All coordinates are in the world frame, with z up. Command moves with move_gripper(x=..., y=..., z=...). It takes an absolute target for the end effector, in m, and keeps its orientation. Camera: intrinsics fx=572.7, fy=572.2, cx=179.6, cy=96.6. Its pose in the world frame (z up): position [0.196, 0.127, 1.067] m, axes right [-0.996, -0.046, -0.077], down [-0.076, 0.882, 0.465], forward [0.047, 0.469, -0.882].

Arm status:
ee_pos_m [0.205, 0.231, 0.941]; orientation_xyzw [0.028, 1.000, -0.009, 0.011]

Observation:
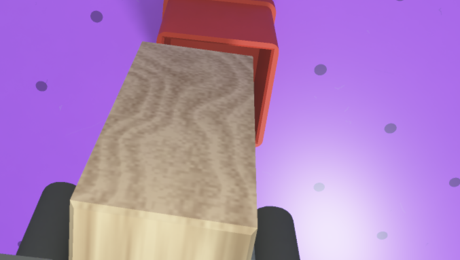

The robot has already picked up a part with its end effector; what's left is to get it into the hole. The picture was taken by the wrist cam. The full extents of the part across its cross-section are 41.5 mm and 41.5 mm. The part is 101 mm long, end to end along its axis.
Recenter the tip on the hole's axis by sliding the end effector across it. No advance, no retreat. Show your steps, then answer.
Now at [0.205, 0.231, 0.941]
Move by [-0.008, 0.004, 0.000]
x: 0.205 - 0.008 = 0.197
y: 0.231 + 0.004 = 0.235
z: 0.941 + 0.000 = 0.941
Final answer: move_gripper(x=0.197, y=0.235, z=0.941)
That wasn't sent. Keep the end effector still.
move_gripper(x=0.205, y=0.231, z=0.941)
